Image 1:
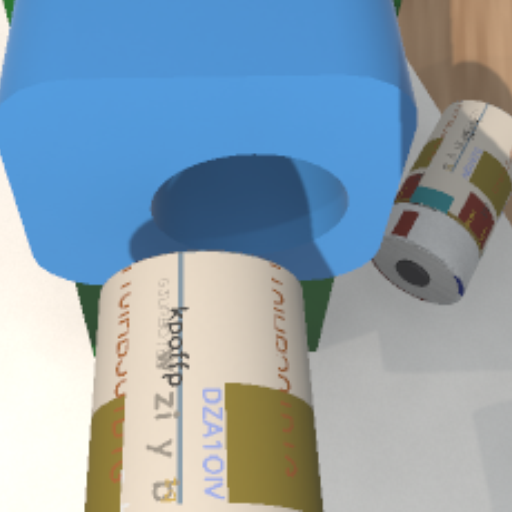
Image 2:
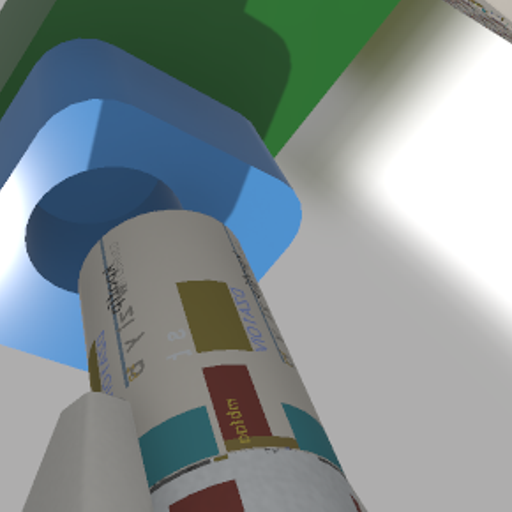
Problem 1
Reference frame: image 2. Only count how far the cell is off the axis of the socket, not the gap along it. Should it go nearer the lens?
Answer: Yes
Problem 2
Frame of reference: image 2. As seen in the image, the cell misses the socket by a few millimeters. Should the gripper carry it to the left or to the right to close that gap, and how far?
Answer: To the left, 7 mm
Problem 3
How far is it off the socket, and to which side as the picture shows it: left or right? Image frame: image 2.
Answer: 7 mm to the right
